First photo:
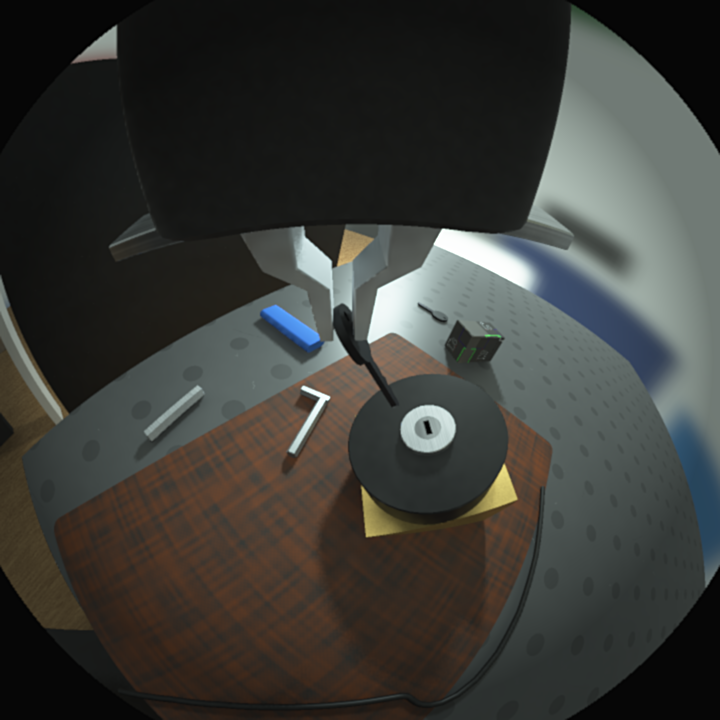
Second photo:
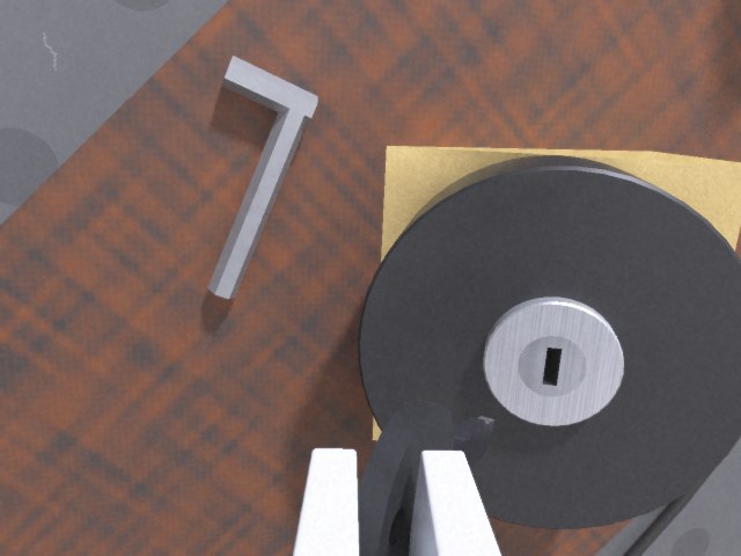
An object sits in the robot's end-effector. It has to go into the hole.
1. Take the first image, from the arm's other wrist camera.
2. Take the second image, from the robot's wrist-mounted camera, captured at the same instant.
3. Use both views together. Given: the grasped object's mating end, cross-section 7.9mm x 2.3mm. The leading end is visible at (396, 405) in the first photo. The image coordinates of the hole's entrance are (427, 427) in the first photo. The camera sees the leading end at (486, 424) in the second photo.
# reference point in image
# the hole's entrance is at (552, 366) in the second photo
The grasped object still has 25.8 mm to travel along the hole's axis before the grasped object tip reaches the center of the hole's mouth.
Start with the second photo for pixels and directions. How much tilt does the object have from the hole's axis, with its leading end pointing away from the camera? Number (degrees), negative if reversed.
16

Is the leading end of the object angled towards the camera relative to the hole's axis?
no

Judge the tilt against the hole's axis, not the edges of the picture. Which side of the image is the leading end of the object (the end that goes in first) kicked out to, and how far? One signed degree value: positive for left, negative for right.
-12°

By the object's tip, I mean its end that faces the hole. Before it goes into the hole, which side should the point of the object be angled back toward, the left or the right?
It should be angled back toward the left.

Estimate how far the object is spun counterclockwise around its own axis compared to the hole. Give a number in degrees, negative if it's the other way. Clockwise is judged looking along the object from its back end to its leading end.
-2

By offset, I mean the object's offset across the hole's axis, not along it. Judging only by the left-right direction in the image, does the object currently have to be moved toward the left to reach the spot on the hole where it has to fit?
No
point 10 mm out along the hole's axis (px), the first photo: (427, 416)
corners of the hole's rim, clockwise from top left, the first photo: (423, 421), (428, 420), (432, 433), (426, 435)
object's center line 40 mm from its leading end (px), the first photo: (348, 328)
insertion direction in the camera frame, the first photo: [0.23, 0.72, 0.65]
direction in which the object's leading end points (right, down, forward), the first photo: [0.49, 0.77, 0.42]
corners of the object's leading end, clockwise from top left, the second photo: (481, 416), (494, 419), (492, 432), (479, 429)
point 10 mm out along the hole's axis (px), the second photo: (556, 387)
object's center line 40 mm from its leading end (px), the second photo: (398, 507)
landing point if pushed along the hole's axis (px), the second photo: (488, 364)
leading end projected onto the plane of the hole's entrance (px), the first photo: (402, 435)
